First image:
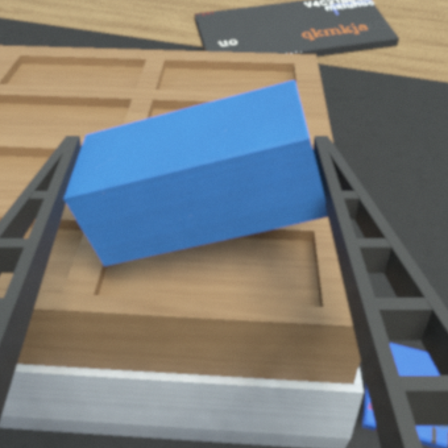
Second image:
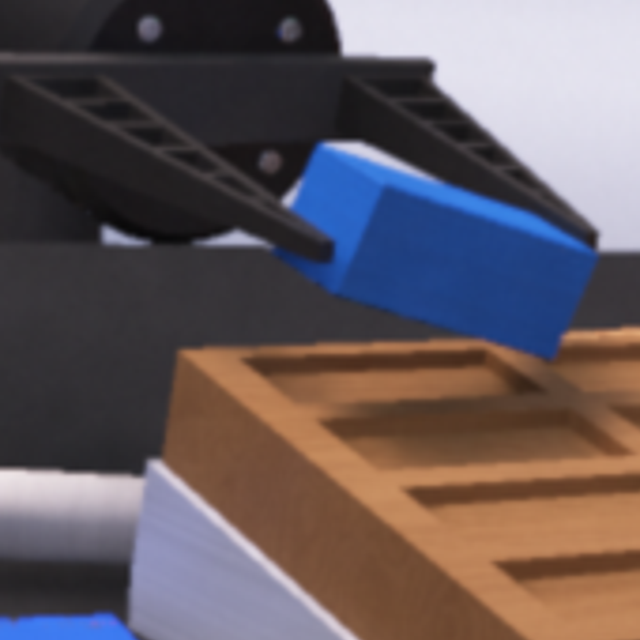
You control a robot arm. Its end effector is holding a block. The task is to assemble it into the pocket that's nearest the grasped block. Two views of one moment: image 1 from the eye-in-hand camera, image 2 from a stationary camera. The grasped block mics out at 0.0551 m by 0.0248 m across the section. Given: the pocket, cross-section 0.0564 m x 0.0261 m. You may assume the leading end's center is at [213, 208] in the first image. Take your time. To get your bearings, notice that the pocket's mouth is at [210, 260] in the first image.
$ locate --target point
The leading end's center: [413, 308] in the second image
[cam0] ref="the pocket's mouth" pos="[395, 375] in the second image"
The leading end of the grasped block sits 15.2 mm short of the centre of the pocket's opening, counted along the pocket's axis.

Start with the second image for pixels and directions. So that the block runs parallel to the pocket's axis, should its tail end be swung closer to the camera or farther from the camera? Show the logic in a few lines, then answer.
If it were straight, the block would be seen about 72° from end-on
It's seen about 82° from end-on
Its tail end leans 82 - 72 = 10° farther from the camera, so its leading end points closer to the camera
Answer: Closer

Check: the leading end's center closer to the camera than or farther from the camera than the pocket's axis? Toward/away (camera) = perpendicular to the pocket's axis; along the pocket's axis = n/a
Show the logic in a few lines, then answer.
The second image: leading end at [413, 308], pocket at [395, 375]
The first image: leading end at [213, 208], pocket at [210, 260]
Let g be the gap along the axis, d the offset away from the second image's camera, and s the offset to the right in the second image
s ≈ 1.4 mm
In the second image it looks 13.3 mm out along the axis: 0.95 g + 0.32 d = 13.3
In the first image it looks 12.9 mm out along the axis: 0.68 g - 0.61 d + 0.42 s = 12.9
Solving: g = 15.1 mm, d = -3.3 mm
Answer: Closer

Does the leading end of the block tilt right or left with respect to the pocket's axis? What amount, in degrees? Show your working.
Leading end at [413, 308]
20 mm back along its center line: [454, 215]
If it were straight, that would be at [428, 211]
The difference has a component of 25.5 px right
At about 5.17 px/mm, that's 25.5 / 5.17 = 4.9 mm
Its tail end leans asin(4.9 / 20) = 14° that way, so its leading end points left
Answer: Left, 14°

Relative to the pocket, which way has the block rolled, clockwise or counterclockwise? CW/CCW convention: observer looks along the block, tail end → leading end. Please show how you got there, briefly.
Across its leading end, its midline runs from [304, 275] to [516, 340]
Matched to the pocket, that would run from [300, 272] to [520, 343]
So it's rolled about 4° counterclockwise
Answer: Counterclockwise

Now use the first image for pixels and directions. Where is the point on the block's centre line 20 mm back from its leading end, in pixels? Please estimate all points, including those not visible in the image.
[188, 147]

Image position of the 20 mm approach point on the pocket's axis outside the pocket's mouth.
[210, 204]

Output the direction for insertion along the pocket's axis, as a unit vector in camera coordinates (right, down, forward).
[0.00, 0.82, 0.58]

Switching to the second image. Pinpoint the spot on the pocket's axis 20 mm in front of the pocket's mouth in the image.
[410, 279]

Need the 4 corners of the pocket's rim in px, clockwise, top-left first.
[236, 357], [487, 348], [550, 393], [295, 404]

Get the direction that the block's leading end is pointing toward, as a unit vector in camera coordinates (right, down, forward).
[-0.40, 0.91, 0.03]

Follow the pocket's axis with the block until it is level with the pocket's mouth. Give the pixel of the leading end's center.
[401, 381]

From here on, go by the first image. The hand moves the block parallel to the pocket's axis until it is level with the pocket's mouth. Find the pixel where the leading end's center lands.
[213, 250]
